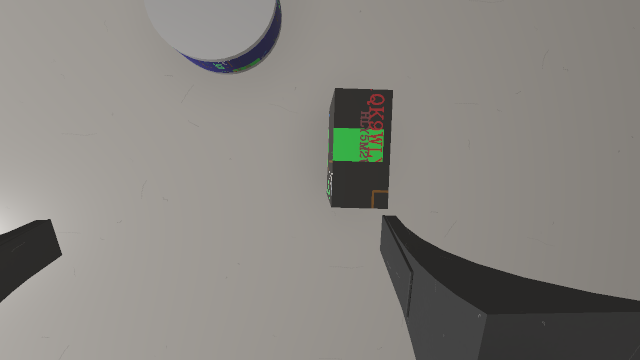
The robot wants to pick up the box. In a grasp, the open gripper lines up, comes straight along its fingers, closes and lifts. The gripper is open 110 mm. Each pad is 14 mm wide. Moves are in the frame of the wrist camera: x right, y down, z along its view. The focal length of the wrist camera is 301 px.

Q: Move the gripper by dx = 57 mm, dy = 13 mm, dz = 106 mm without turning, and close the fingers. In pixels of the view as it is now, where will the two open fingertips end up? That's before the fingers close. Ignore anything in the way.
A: (274, 226) and (432, 224)

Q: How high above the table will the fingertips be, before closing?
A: 31 mm

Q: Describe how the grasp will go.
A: The fingers miss it, and close on air.

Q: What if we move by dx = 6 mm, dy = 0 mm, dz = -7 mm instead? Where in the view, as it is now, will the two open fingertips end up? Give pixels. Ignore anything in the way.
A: (55, 242) and (403, 237)

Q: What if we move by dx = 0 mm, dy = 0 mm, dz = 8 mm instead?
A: (75, 233) and (376, 229)

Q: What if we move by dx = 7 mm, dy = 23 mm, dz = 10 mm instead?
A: (99, 294) and (395, 290)

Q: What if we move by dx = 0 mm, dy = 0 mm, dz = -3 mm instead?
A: (49, 238) and (382, 234)

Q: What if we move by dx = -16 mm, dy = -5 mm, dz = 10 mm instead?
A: (39, 217) and (334, 214)

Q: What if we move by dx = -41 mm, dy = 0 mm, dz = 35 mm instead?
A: (32, 222) and (275, 219)

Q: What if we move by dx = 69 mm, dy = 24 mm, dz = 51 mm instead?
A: (279, 265) and (495, 262)
